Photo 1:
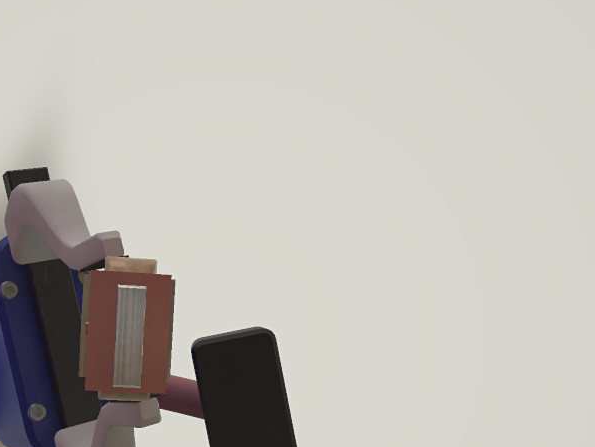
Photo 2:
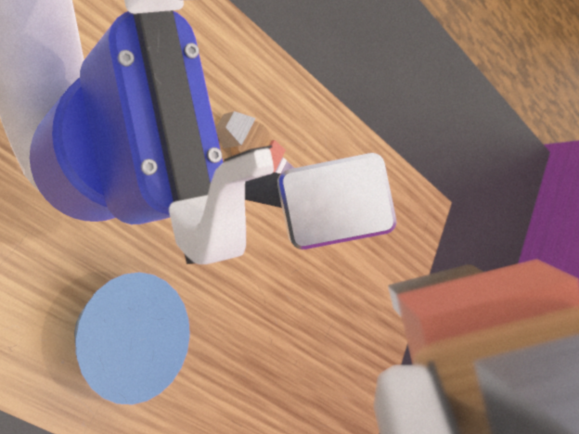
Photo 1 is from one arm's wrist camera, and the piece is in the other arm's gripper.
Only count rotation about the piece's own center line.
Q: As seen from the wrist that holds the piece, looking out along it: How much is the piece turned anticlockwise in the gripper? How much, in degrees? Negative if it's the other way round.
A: 16

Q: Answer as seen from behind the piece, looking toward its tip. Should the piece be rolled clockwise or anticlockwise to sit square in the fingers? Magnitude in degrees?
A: 16° clockwise

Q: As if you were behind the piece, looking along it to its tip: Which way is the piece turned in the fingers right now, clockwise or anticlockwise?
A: Anticlockwise
